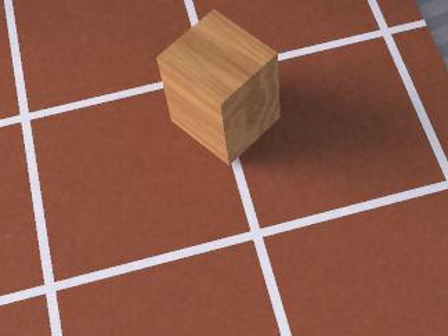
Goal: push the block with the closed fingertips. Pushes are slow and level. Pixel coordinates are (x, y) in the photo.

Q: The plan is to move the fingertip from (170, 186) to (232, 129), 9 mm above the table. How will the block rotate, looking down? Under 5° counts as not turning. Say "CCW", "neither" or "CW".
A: CCW
